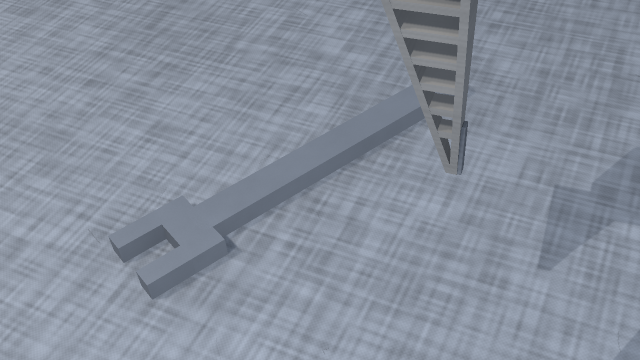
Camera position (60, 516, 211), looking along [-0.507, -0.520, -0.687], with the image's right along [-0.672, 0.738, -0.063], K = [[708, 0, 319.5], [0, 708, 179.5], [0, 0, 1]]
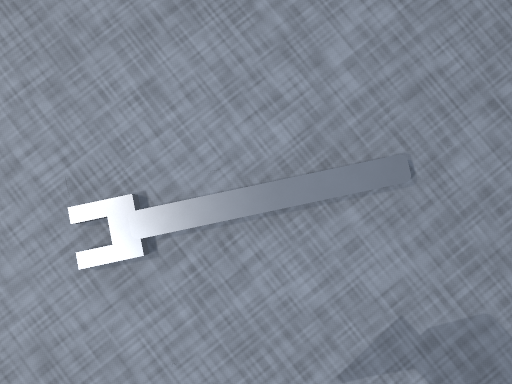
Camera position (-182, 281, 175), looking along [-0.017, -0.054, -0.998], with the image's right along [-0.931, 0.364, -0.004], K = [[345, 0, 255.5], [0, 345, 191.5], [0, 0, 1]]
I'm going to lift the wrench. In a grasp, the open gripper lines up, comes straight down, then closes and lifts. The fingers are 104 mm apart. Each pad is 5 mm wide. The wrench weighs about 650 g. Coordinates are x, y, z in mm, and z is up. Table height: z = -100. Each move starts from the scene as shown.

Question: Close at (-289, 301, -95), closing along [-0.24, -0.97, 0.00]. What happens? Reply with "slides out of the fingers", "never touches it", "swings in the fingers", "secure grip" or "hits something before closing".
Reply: swings in the fingers

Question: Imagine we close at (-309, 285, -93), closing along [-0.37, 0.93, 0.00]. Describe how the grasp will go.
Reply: The fingers miss it, and close on air.

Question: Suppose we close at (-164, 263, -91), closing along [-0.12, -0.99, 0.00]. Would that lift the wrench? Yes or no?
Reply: Yes

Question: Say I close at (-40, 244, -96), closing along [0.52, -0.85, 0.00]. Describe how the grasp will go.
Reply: A finger catches its edge, and pushes it aside.

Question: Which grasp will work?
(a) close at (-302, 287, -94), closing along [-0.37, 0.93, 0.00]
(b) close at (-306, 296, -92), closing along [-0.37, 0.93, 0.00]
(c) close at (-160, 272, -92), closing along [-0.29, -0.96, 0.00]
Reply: (c)

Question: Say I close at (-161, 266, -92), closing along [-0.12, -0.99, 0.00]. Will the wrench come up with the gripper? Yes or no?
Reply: Yes

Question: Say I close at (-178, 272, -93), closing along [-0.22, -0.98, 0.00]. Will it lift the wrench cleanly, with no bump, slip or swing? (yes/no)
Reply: yes

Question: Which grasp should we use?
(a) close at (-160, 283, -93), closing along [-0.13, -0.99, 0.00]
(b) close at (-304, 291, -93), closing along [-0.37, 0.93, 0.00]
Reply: (a)
